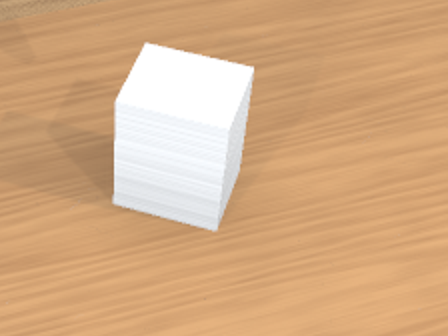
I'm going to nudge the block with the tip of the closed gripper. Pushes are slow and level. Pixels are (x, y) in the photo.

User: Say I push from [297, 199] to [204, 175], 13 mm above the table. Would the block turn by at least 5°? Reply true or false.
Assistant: false
